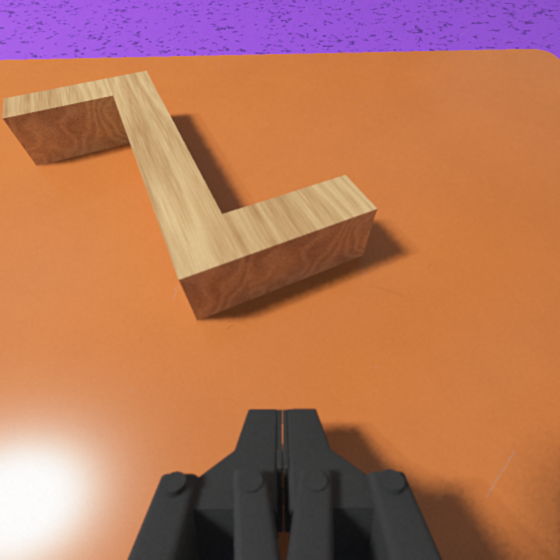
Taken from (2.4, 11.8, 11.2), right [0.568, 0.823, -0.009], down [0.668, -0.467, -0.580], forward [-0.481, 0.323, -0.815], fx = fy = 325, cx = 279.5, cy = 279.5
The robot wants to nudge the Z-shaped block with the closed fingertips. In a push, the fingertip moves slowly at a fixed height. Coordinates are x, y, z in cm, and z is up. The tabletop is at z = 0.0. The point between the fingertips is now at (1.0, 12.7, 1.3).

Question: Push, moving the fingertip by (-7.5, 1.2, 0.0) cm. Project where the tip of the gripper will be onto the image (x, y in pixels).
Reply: (200, 251)

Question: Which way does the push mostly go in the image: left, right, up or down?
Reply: up

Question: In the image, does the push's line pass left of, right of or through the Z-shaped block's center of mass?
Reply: Through it

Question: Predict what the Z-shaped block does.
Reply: It slides along with almost no turn.

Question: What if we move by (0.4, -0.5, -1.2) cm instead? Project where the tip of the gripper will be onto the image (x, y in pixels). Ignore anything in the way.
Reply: (276, 468)
